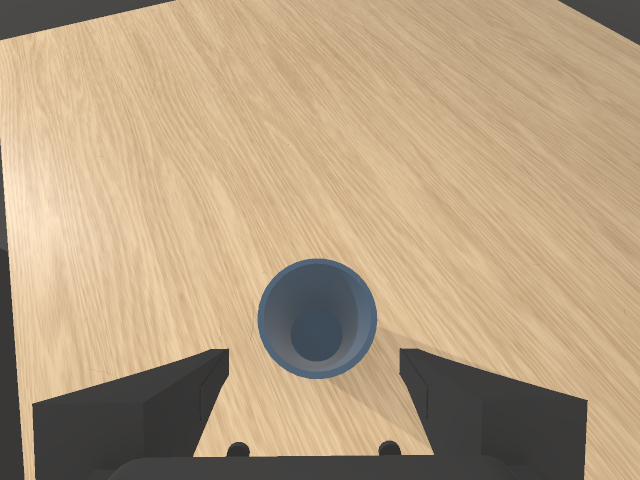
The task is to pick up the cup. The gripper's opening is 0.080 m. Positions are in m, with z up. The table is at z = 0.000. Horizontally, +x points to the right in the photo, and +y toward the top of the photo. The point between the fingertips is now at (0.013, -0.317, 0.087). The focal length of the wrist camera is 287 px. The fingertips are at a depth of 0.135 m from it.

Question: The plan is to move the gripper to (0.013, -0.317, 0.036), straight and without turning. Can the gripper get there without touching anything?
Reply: Yes.
